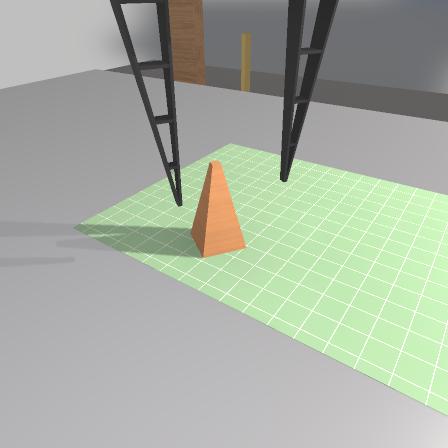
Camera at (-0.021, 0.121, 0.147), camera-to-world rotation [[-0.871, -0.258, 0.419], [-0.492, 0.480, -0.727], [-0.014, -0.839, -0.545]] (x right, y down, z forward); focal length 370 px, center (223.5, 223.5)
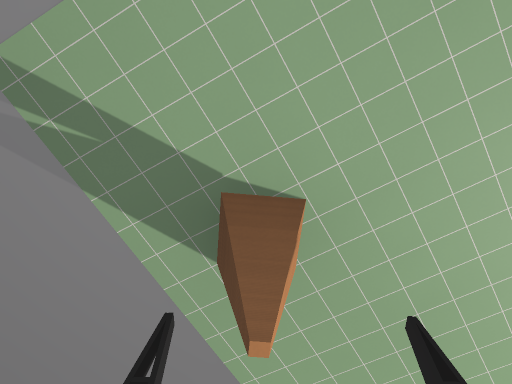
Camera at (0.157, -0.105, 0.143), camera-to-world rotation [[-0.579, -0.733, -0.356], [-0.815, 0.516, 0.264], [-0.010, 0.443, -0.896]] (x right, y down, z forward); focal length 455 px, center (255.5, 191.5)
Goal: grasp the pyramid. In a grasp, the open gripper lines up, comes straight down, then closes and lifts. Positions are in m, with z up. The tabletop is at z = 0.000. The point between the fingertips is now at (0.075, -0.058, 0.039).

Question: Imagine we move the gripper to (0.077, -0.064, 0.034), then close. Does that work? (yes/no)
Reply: yes

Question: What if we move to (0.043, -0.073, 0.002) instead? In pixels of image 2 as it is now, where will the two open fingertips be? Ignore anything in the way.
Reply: (272, 287) and (450, 290)
